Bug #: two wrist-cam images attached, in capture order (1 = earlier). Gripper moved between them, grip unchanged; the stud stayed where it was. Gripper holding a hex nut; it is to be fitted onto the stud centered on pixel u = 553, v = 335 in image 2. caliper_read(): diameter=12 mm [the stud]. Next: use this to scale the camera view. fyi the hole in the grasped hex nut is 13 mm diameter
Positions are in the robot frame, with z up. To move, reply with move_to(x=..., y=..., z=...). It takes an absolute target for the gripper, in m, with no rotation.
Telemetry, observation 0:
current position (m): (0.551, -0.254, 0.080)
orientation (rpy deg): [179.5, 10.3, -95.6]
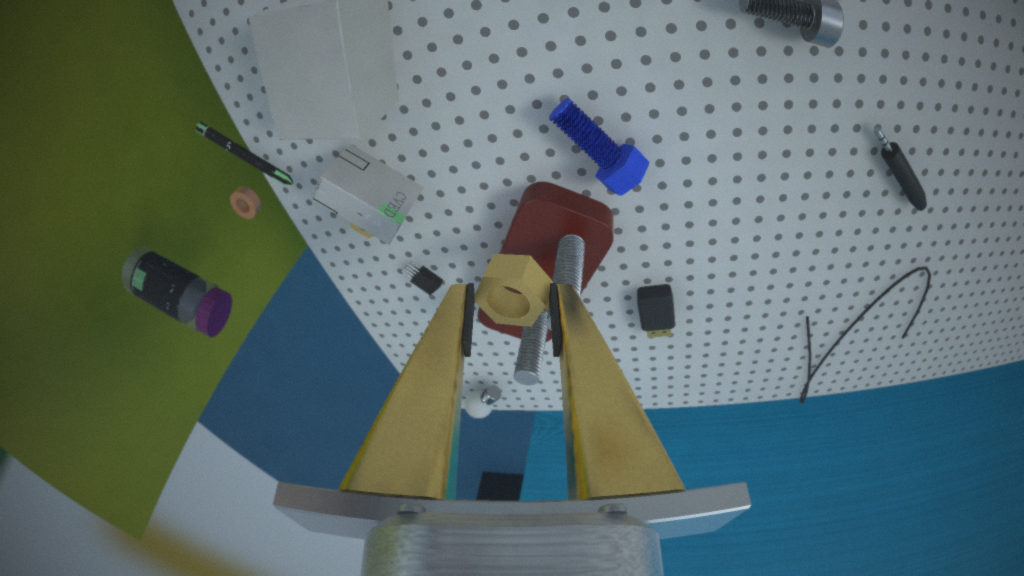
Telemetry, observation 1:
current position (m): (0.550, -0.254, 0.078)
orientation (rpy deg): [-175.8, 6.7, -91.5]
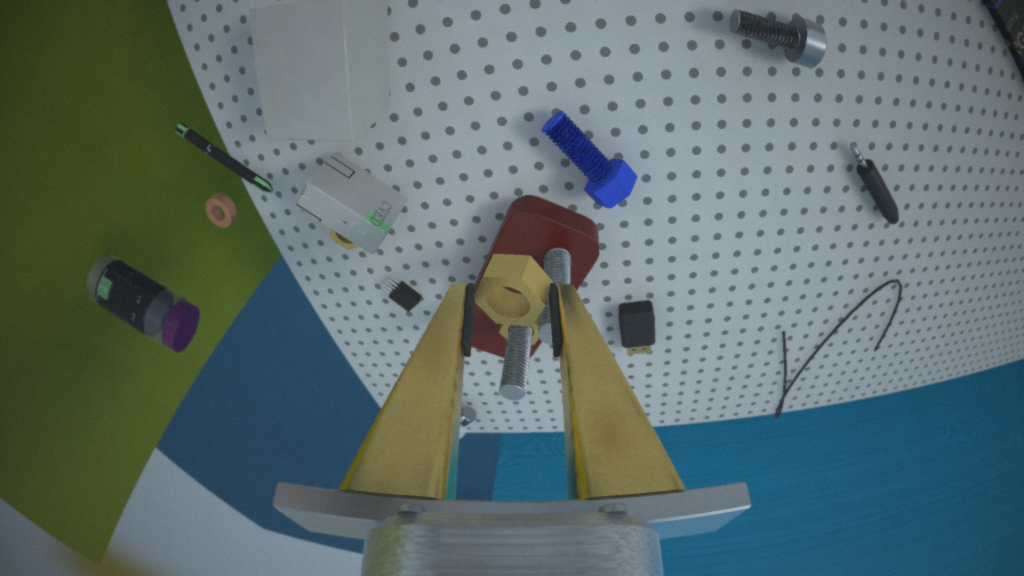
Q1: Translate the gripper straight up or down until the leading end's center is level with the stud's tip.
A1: move_to(x=0.550, y=-0.254, z=0.068)

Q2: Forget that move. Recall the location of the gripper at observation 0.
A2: (0.551, -0.254, 0.080)

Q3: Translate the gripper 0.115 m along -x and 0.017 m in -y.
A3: move_to(x=0.435, y=-0.271, z=0.078)

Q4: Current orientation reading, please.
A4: [-175.8, 6.7, -91.5]
